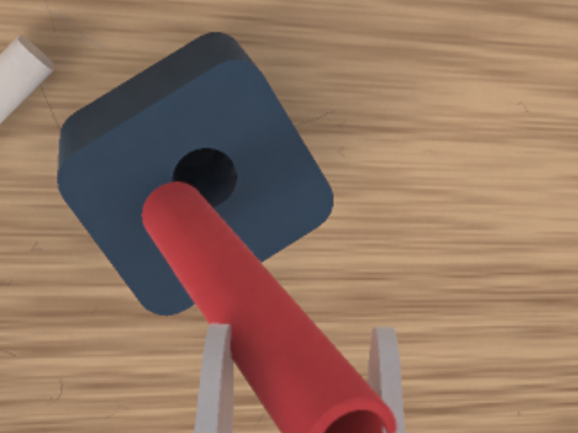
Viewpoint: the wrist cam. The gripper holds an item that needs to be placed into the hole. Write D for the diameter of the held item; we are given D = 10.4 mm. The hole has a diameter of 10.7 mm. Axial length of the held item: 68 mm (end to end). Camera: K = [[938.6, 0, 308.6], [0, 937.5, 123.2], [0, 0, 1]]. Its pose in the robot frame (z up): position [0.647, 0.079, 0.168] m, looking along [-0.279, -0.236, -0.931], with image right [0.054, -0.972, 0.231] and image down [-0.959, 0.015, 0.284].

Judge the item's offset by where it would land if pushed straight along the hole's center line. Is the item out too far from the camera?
Yes

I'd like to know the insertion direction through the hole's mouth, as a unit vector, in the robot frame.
[0.00, 0.00, -1.00]

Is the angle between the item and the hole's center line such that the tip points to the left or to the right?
Left

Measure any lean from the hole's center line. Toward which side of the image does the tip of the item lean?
Left

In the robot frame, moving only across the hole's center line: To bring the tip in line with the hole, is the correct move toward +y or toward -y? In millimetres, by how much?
5.2 mm -y

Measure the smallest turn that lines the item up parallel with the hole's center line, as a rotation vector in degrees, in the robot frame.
[-10, -1, 0]

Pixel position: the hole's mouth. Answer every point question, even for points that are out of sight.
(204, 178)

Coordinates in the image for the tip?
(173, 212)

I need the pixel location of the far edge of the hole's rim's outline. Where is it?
(213, 207)

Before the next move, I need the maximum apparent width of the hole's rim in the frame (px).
65

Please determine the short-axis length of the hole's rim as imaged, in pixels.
60

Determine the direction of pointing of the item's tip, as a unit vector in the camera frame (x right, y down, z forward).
[-0.39, -0.26, 0.88]

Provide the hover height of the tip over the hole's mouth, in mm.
1.0

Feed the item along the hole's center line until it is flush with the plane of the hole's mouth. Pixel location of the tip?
(172, 209)

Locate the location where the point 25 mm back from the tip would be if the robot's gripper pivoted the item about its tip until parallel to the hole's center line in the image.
(190, 279)
